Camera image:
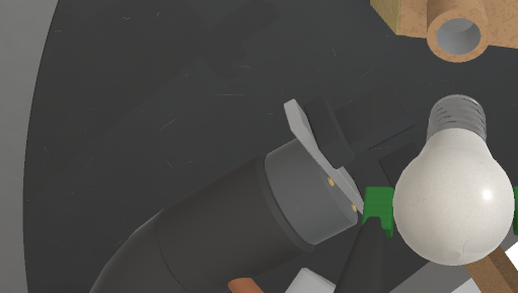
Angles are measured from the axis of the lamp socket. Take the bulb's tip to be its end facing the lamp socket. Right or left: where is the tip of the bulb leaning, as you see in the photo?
right

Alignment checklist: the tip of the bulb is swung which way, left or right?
right

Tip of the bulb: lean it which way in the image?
Left

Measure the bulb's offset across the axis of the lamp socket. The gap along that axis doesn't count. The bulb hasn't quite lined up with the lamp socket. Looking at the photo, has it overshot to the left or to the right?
It has overshot to the left.

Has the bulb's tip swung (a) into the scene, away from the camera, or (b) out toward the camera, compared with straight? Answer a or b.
a

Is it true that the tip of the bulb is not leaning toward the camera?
Yes

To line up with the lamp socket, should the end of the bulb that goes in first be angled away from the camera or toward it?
toward
